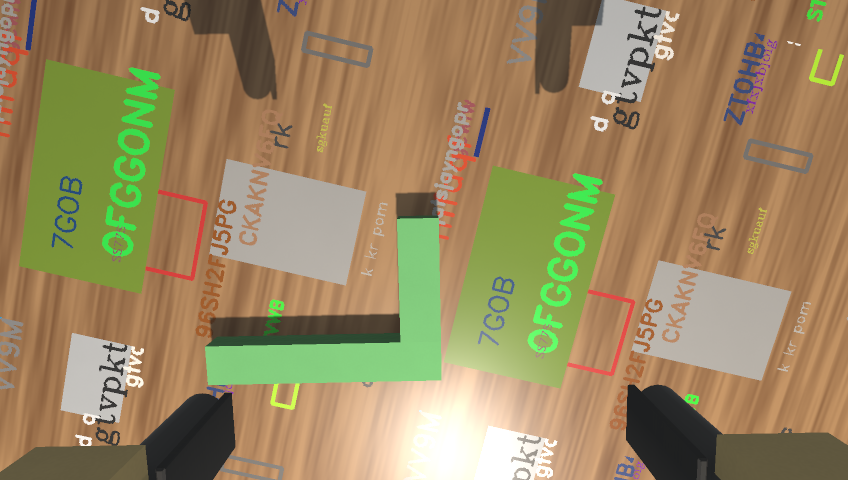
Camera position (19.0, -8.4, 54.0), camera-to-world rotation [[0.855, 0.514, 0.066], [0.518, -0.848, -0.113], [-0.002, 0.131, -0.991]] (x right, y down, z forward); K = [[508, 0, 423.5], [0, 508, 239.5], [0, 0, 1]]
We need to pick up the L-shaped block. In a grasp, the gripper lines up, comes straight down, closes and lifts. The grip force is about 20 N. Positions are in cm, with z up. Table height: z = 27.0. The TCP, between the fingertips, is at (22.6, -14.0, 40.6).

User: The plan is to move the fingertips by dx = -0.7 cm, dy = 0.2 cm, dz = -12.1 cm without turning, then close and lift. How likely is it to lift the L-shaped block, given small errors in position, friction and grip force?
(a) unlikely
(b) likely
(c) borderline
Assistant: c

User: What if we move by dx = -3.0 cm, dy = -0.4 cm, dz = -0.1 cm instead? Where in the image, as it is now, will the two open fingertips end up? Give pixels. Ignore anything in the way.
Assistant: (136, 375) and (528, 367)

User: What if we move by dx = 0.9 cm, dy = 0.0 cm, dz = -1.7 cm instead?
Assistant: (279, 407) and (628, 400)

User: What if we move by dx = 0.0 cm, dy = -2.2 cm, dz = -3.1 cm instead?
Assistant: (237, 427) and (555, 421)

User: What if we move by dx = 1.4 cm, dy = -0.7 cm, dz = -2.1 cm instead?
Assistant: (287, 427) and (626, 420)
